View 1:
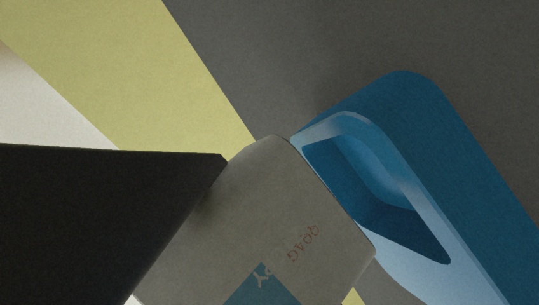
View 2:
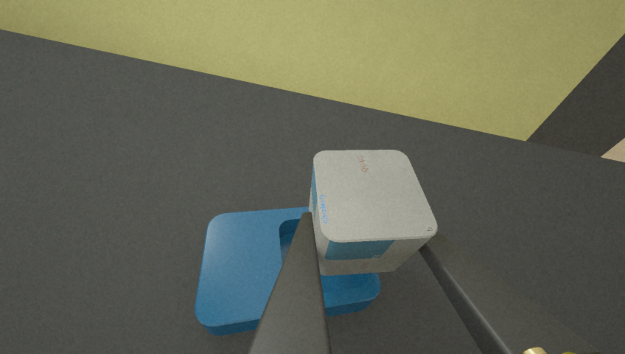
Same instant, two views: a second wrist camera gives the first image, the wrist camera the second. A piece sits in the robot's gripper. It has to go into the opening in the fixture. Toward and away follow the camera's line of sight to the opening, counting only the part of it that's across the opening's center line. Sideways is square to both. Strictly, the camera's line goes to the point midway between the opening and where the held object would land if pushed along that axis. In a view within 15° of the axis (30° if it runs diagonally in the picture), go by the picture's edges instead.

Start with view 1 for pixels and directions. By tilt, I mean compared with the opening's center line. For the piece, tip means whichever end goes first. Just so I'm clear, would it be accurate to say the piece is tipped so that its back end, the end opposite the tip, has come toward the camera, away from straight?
Yes

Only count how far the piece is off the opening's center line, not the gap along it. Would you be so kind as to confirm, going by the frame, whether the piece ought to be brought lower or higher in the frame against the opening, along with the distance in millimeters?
Lower, 15 mm

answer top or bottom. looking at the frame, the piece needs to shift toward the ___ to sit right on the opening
bottom

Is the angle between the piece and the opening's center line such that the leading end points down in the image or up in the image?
Up

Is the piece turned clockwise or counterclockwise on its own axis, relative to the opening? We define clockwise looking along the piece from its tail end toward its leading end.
Clockwise

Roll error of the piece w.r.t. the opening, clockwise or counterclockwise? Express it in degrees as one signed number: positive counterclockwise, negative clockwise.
-5

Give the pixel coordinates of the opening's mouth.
[356, 192]

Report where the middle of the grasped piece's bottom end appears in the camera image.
[297, 189]

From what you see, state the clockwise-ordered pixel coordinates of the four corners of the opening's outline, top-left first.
[297, 147], [356, 129], [463, 275], [355, 223]

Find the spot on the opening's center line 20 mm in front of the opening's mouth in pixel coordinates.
[318, 226]

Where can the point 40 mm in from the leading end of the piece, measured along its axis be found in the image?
[214, 276]

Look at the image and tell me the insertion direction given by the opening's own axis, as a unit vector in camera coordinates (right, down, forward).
[0.77, -0.61, 0.18]

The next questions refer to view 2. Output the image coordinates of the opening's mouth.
[321, 250]

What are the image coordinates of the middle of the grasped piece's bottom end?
[350, 232]

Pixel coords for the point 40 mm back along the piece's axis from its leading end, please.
[367, 194]

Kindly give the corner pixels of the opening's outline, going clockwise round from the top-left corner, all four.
[277, 220], [347, 214], [372, 285], [285, 299]

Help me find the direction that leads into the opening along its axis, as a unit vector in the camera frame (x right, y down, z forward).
[-0.11, 0.70, 0.70]

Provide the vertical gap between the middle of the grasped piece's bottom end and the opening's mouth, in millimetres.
18 mm

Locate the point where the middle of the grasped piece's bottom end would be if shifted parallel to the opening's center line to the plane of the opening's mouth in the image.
[344, 246]

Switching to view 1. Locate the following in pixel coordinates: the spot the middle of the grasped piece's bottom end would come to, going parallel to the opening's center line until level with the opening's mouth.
[331, 160]

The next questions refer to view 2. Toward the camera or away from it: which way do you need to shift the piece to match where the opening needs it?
Toward

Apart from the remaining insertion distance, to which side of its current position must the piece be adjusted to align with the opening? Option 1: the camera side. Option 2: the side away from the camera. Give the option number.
1
